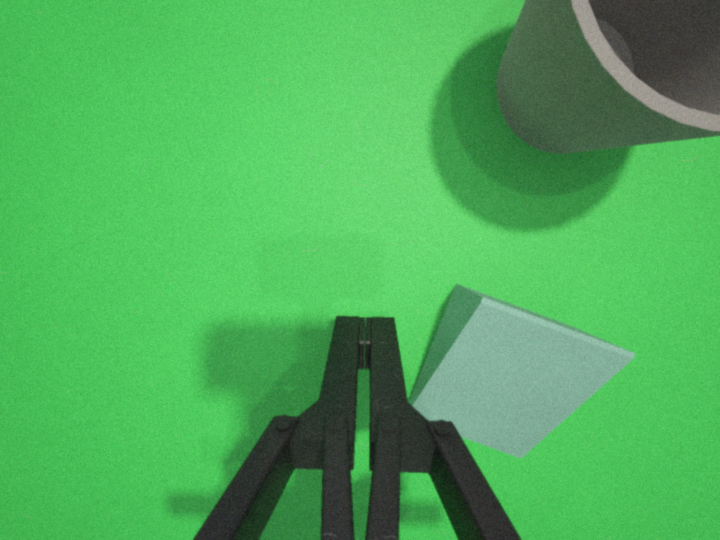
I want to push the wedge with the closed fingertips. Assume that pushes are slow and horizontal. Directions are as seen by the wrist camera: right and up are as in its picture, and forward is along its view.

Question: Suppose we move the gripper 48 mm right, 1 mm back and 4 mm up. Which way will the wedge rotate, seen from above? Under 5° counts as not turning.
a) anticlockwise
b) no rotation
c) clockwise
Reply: c
